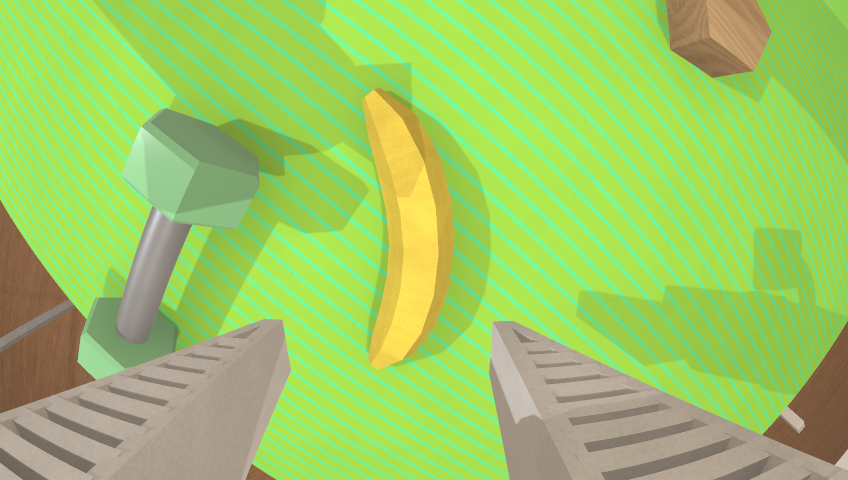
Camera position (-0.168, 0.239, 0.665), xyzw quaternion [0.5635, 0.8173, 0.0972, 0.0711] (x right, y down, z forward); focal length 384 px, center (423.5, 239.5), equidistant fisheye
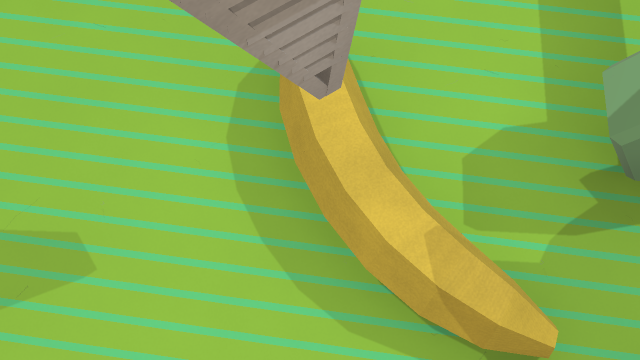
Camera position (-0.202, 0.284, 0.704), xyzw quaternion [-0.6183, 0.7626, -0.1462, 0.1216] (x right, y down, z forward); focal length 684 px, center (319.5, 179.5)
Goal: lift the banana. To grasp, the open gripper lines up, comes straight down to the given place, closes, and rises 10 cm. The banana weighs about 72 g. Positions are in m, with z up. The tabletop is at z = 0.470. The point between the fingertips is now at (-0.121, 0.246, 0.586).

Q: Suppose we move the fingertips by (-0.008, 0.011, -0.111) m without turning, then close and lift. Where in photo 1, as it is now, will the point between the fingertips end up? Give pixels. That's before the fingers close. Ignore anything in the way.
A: (432, 232)

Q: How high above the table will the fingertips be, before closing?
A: 0.005 m

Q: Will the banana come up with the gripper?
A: Yes.
